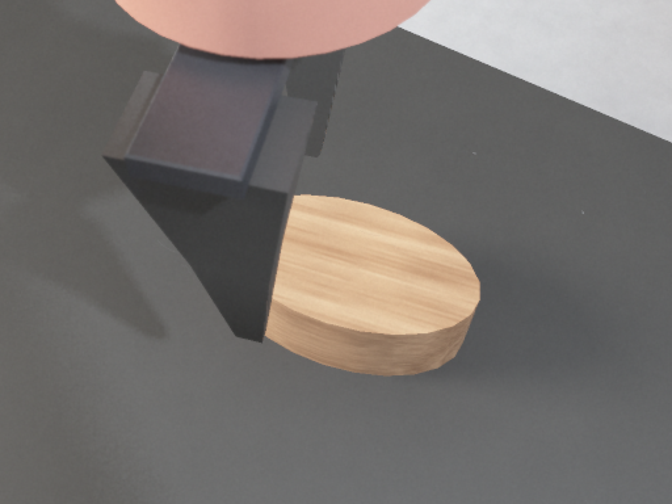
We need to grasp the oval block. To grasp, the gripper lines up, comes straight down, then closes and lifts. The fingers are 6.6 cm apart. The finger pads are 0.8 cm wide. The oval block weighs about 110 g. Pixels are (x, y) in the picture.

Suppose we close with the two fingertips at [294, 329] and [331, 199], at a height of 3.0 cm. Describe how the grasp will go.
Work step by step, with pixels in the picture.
Way in: clear.
The fingers overlap it by 0.8 cm from their tips.
Width at the pads: 5.7 cm
Once gripped, the pads press on it about 5° from head-on.
Weight: about 110 g
Center of mass: [345, 284], 1.5 cm horizontally from the middle of where it's gripped
The pads can hold that.
Answer: It's held firmly, and lifts cleanly.
